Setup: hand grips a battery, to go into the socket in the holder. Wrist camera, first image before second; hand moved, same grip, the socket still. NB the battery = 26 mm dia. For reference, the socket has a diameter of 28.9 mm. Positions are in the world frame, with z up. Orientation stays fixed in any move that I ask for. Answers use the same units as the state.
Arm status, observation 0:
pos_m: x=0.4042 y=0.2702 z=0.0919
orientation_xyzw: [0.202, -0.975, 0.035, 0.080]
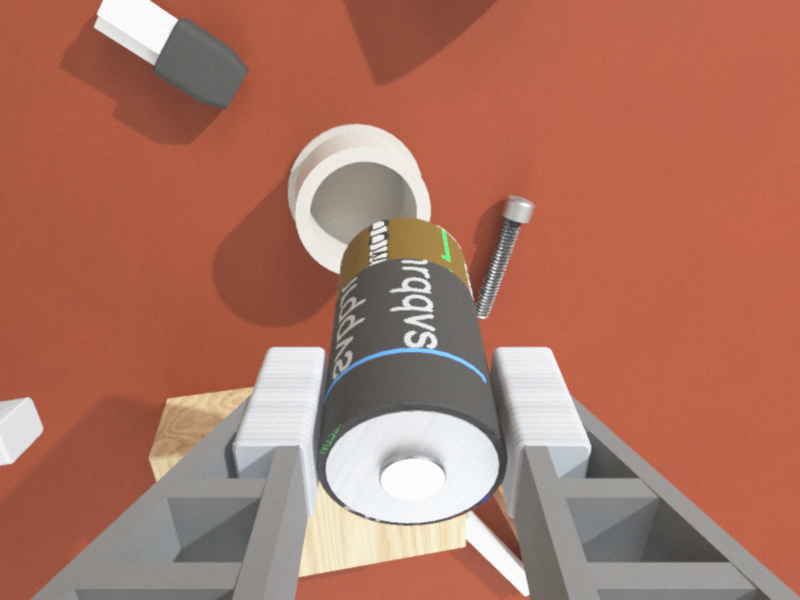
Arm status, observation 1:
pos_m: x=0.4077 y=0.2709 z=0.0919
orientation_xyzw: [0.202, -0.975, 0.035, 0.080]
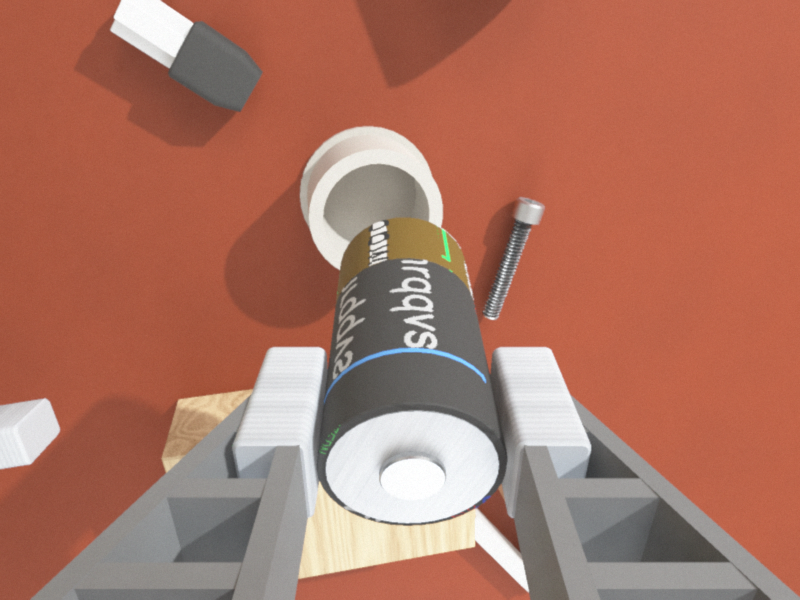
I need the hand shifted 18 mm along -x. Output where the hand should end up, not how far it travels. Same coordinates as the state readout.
x=0.3897 y=0.2709 z=0.0919
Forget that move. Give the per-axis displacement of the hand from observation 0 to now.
x=0.0035 y=0.0007 z=0.0000
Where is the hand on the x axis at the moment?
0.4077 m
